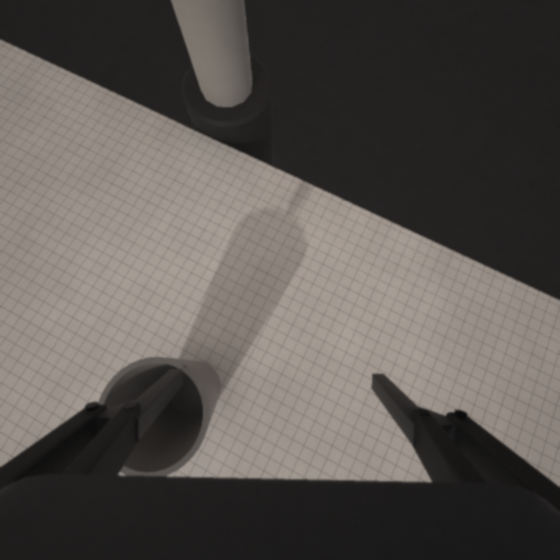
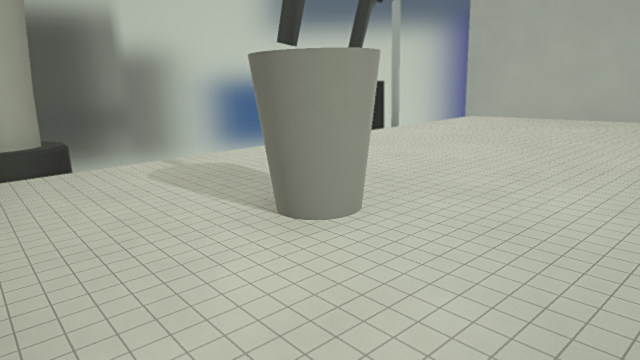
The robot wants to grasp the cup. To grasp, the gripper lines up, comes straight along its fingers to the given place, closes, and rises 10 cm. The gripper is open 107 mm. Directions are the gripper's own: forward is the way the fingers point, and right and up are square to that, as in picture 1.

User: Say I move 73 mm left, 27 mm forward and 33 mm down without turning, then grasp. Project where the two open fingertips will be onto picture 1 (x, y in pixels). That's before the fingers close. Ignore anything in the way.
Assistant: (88, 405) and (247, 409)

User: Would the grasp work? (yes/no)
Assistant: yes
